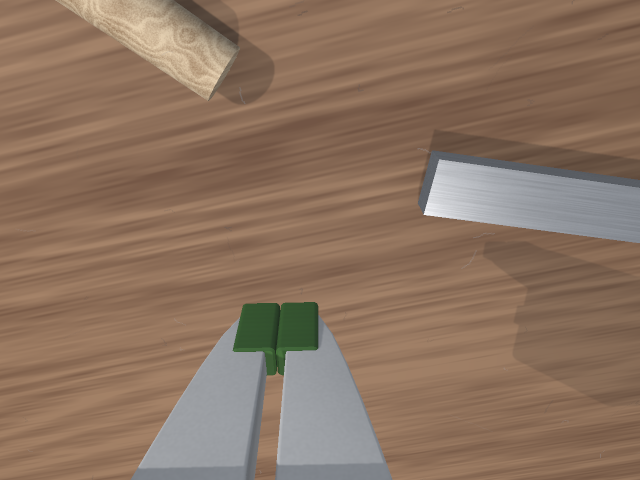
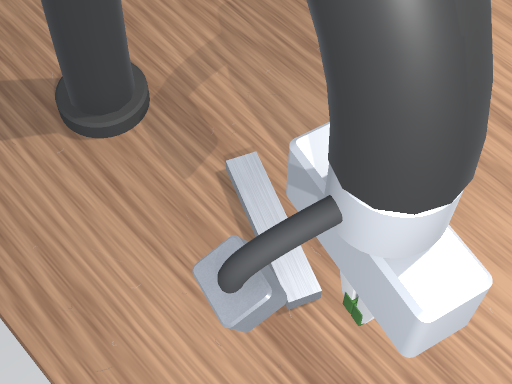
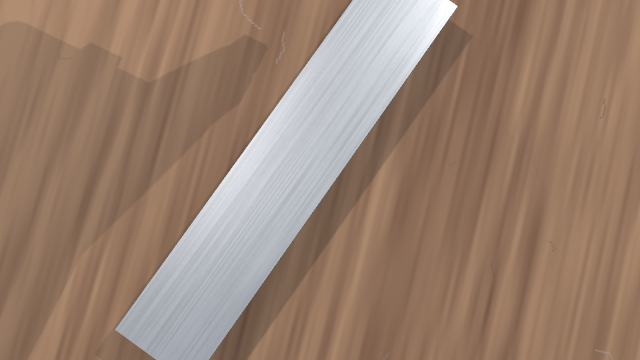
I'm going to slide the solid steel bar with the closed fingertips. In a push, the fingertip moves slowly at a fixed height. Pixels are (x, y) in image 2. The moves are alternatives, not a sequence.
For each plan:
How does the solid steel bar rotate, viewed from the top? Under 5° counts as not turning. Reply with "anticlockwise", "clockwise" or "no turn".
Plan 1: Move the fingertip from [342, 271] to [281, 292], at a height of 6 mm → clockwise
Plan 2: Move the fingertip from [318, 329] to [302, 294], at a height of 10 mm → no turn
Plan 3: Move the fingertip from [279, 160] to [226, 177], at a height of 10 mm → anticlockwise
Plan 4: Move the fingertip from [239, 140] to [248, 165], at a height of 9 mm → no turn
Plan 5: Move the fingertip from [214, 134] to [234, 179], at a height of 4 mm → no turn
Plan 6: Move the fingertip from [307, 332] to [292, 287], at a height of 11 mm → no turn
